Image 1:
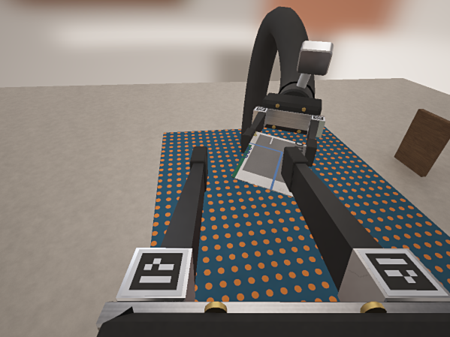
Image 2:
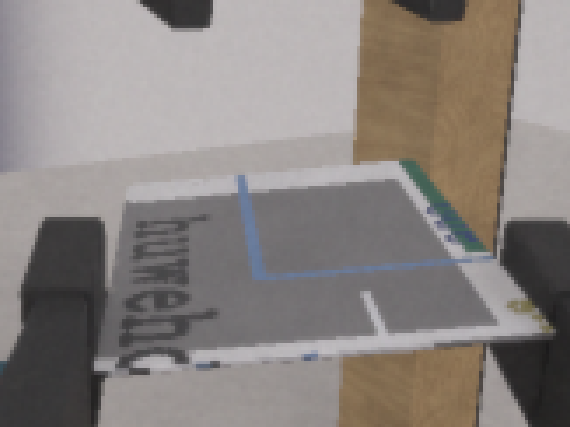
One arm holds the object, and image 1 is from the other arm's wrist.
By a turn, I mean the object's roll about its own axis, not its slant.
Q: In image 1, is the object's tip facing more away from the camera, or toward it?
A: toward
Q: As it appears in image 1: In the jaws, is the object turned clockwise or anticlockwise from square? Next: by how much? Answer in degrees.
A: 6° clockwise
